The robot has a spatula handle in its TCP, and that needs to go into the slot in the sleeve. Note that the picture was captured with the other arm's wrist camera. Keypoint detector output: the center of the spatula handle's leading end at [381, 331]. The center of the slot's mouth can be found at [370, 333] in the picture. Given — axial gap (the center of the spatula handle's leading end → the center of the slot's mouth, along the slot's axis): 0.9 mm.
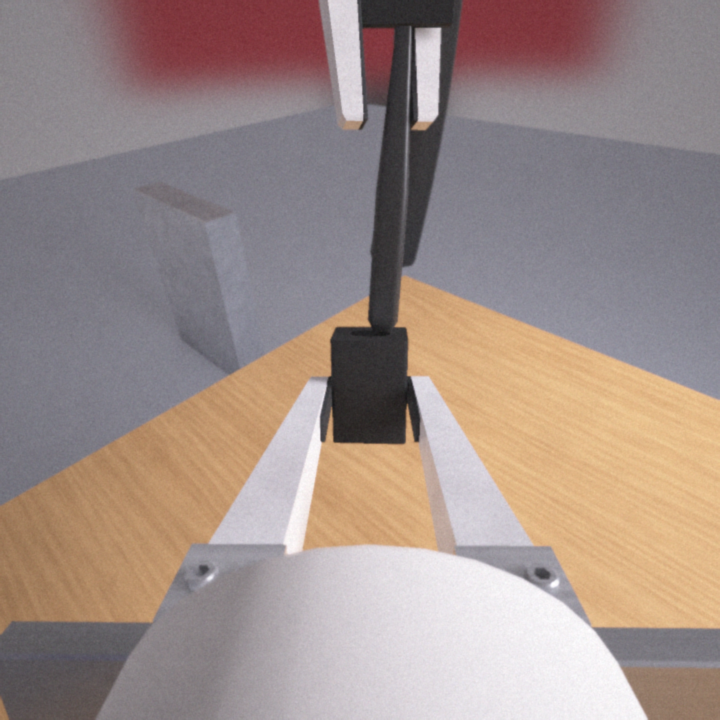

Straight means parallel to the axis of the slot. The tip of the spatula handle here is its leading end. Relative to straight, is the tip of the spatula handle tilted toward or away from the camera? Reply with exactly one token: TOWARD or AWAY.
TOWARD
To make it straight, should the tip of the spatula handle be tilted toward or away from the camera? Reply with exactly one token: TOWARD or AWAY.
AWAY
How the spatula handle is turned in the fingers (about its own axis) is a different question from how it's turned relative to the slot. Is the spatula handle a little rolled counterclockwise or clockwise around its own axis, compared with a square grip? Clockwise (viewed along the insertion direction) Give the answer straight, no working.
Clockwise
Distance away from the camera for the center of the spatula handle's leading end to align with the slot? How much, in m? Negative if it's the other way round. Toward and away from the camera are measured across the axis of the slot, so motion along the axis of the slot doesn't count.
0.000
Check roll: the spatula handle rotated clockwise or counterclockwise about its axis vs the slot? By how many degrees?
7° clockwise
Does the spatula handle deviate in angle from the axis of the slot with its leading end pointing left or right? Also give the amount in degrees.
4° left
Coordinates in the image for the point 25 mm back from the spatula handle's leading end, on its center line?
[386, 262]
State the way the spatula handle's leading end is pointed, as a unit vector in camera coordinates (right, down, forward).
[-0.06, 0.96, 0.27]
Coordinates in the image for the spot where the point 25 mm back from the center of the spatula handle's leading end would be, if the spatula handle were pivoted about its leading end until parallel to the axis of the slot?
[382, 262]
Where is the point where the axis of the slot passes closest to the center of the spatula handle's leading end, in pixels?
[370, 330]
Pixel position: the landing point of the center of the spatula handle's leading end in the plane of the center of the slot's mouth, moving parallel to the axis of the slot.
[381, 333]
